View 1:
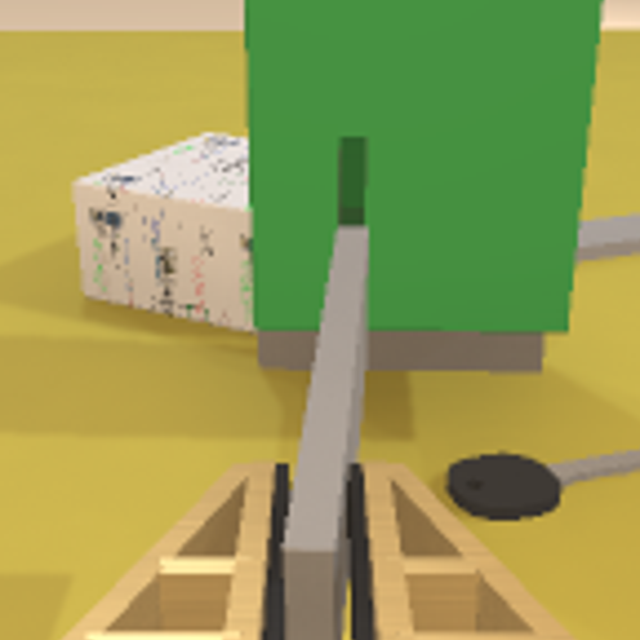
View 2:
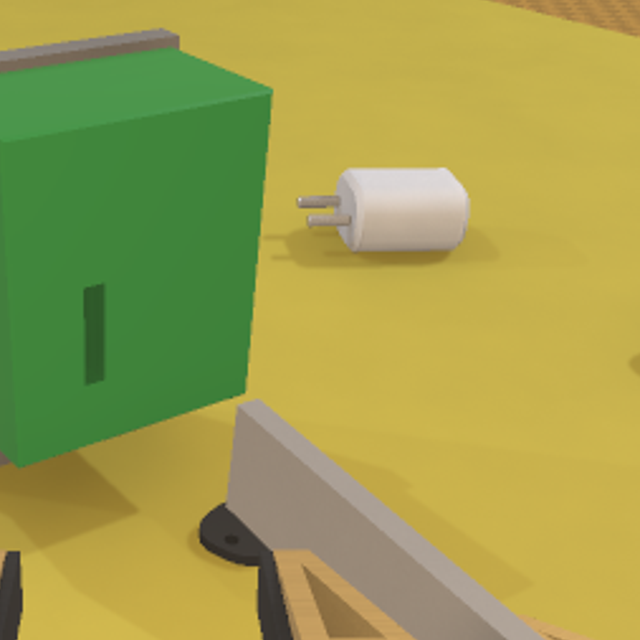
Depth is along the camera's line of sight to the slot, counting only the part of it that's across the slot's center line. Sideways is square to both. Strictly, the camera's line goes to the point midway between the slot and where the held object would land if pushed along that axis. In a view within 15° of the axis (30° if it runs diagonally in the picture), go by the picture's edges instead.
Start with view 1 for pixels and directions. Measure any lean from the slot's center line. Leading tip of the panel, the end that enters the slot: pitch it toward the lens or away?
Away
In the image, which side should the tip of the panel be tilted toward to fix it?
Left
